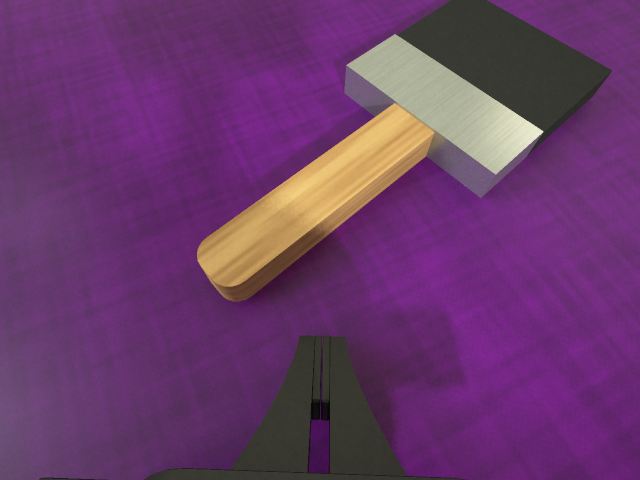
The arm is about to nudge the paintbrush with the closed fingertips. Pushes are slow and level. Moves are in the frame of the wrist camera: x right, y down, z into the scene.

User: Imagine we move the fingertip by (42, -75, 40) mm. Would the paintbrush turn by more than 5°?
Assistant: No.

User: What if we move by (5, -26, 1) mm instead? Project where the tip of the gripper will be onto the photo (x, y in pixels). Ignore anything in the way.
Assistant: (341, 247)

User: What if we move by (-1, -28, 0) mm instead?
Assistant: (319, 239)

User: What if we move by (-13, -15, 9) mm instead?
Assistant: (276, 283)

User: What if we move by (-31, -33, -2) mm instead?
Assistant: (204, 219)
